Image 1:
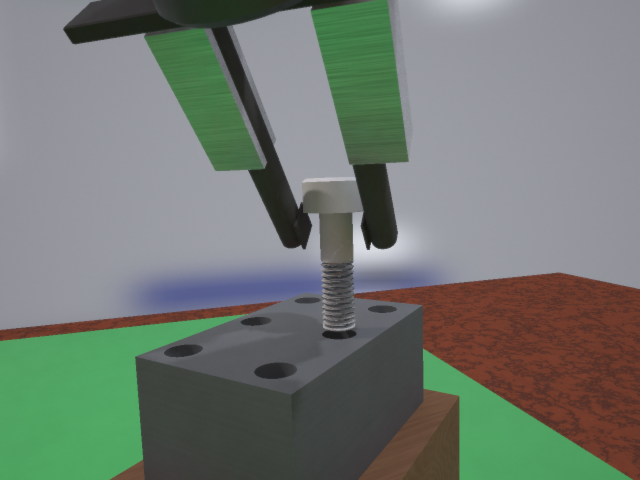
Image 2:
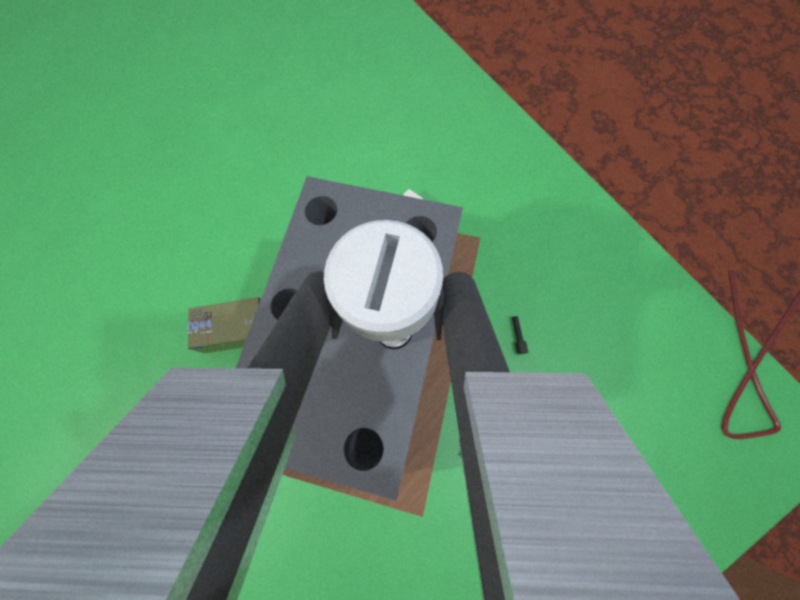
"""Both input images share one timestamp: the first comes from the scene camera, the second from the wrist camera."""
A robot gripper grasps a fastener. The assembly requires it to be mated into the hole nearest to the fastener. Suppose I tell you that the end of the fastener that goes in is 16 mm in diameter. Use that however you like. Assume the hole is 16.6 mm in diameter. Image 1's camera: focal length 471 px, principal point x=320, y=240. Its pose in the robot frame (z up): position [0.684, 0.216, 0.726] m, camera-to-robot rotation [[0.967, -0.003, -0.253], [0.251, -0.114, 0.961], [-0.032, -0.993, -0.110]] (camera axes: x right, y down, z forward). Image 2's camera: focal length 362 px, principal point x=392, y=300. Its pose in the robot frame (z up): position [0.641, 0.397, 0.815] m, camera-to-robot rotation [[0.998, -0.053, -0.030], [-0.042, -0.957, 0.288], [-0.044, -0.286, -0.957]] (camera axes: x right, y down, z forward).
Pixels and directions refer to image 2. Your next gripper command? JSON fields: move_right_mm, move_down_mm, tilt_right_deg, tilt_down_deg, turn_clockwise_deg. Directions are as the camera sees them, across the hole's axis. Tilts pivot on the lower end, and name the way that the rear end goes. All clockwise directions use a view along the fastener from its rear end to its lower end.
{"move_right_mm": 0.0, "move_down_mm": 0.0, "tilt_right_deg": 0, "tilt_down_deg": 0, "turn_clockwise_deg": 0}
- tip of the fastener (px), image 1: x=339, y=326
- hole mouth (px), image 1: x=339, y=333
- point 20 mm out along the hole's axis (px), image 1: x=338, y=292
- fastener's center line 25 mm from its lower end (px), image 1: x=337, y=275
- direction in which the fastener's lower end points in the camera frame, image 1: [0.03, 0.99, 0.11]
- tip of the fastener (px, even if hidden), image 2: x=393, y=329
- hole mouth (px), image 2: x=394, y=330
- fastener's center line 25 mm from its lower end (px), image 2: x=391, y=315
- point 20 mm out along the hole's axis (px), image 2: x=392, y=320
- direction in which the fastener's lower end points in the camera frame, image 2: [0.04, 0.29, 0.96]
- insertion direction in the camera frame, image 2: [0.04, 0.29, 0.96]
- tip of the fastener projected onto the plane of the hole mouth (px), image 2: x=394, y=331
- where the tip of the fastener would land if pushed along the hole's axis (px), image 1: x=339, y=333
